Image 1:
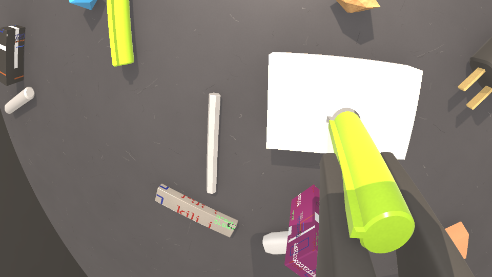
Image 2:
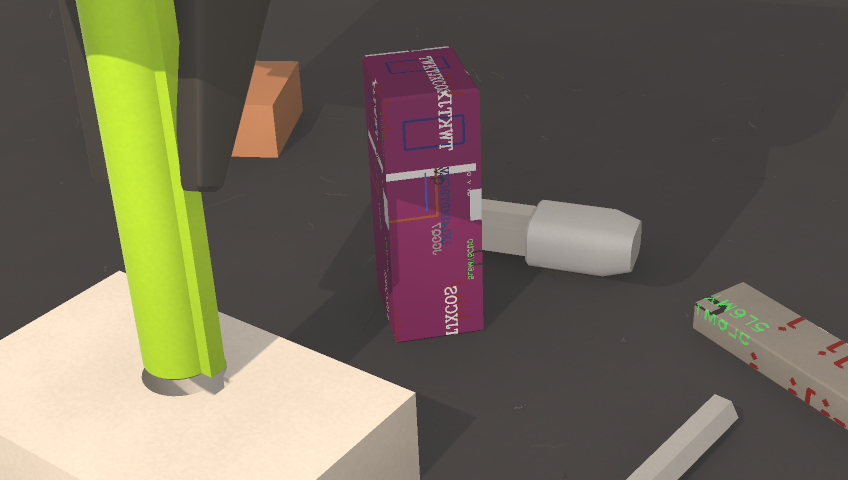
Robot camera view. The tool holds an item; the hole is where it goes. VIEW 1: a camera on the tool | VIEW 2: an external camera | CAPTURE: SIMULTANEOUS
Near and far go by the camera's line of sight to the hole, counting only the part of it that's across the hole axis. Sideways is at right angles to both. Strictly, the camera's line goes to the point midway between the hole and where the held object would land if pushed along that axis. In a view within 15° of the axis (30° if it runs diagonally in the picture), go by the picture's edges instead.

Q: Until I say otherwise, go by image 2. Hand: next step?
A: It's lined up and straight, so guide it straight in.
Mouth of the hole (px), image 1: [345, 122]
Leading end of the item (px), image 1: [346, 124]
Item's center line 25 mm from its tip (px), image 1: [356, 147]
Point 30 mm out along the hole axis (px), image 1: [358, 150]
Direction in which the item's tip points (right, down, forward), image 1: [0.21, -0.39, 0.89]
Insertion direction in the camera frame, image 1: [0.21, -0.39, 0.90]
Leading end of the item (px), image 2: [182, 359]
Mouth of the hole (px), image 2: [184, 370]
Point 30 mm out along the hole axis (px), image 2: [159, 223]
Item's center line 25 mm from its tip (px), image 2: [162, 237]
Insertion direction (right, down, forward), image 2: [0.03, 0.87, 0.50]
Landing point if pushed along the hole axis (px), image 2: [184, 369]
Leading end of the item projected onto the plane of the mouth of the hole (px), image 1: [346, 123]
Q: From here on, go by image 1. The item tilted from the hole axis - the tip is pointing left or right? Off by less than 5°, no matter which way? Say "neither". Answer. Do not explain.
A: neither
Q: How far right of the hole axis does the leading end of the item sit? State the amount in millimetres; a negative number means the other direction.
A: 0.1
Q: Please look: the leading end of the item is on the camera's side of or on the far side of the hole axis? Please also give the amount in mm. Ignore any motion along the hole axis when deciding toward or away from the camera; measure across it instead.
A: 0.2 mm to the far side
